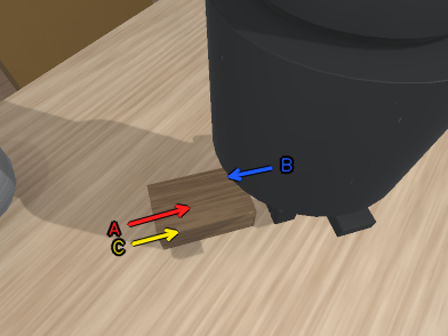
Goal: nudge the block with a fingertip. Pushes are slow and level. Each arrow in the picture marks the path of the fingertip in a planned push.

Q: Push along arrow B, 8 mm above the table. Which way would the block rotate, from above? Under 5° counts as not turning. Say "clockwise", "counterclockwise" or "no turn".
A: counterclockwise
